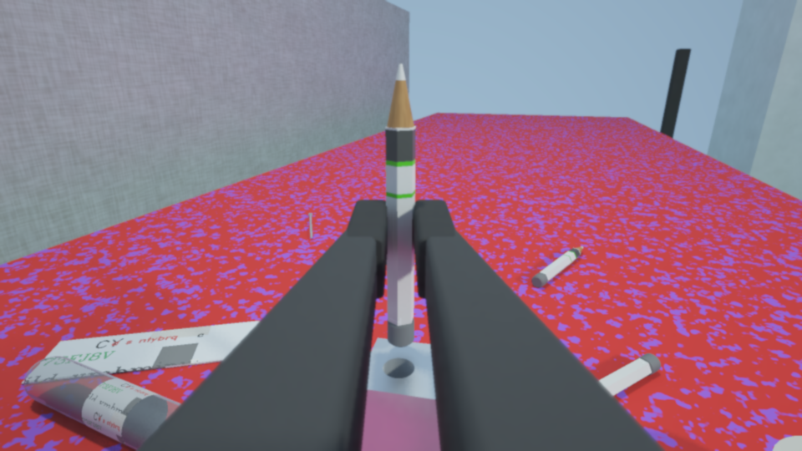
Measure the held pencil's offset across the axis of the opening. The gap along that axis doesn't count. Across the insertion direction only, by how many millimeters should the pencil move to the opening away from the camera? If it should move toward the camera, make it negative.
-8.7 mm
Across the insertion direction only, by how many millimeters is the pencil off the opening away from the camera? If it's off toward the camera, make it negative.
+8.7 mm
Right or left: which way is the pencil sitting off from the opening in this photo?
right
